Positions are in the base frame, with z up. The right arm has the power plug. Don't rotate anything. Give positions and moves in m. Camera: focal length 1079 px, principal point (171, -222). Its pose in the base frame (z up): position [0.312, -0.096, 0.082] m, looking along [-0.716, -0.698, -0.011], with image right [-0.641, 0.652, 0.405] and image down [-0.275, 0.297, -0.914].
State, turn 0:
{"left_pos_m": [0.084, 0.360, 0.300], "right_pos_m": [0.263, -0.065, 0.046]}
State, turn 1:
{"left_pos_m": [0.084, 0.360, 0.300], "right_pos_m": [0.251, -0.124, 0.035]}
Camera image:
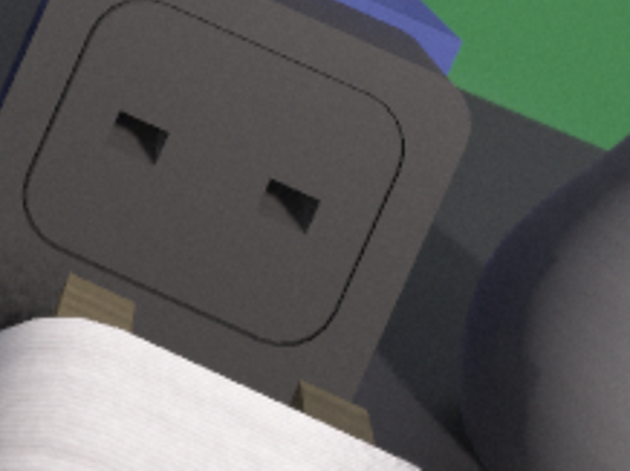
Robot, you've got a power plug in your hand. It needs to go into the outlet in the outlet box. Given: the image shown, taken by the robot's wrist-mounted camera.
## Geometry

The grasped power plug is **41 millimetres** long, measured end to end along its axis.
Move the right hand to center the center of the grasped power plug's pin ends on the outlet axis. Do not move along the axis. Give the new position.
[0.250, -0.123, 0.034]
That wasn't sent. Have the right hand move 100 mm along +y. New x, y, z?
[0.251, -0.024, 0.035]
